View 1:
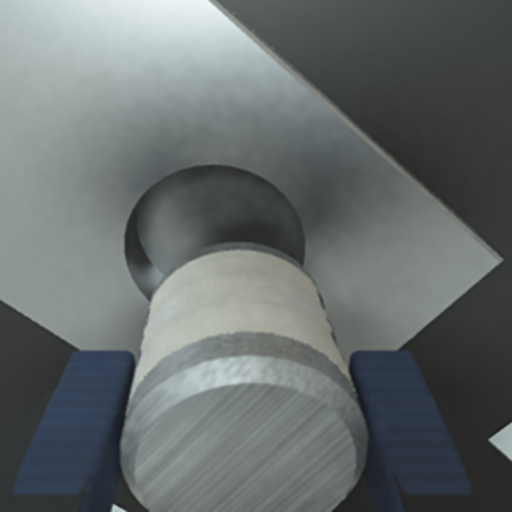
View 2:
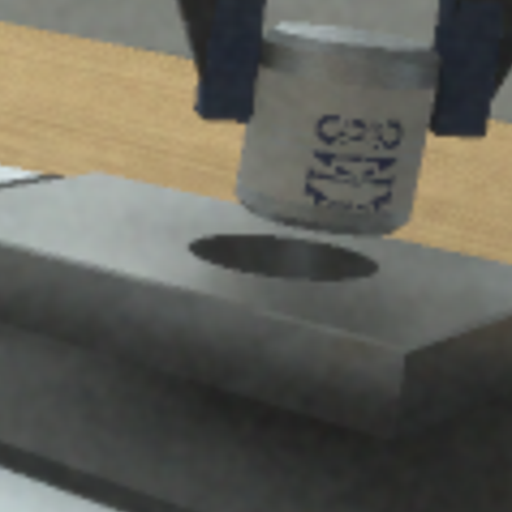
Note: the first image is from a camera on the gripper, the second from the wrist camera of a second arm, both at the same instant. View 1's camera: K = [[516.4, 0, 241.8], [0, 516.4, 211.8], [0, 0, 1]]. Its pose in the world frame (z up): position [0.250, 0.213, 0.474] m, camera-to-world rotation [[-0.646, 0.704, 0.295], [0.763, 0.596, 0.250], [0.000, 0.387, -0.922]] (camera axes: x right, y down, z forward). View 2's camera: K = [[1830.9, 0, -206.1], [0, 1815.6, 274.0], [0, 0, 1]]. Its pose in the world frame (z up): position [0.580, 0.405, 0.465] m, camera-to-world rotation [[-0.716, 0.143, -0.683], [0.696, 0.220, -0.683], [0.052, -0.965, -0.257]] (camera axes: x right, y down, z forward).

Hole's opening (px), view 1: x=214, y=251
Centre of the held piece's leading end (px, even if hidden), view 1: x=236, y=314
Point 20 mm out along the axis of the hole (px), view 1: x=208, y=311
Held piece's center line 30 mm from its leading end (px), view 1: x=245, y=453
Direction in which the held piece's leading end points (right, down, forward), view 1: [-0.05, -0.39, 0.92]
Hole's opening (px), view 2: x=282, y=256
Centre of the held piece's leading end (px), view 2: x=319, y=216
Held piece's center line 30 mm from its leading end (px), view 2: x=349, y=50
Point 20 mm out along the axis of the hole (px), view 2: x=295, y=149
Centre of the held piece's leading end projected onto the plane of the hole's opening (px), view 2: x=312, y=268
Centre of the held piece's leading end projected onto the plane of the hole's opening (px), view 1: x=236, y=286
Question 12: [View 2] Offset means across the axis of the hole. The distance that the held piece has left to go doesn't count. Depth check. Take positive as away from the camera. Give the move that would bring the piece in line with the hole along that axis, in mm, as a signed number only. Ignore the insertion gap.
+6.6
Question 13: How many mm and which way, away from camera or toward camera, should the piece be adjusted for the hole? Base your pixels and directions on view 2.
6.6 mm away from the camera.
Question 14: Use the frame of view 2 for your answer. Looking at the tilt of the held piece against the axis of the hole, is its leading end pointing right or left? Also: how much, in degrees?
Left, 3°
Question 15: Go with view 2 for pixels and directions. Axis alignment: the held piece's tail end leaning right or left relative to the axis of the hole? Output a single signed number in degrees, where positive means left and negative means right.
-3
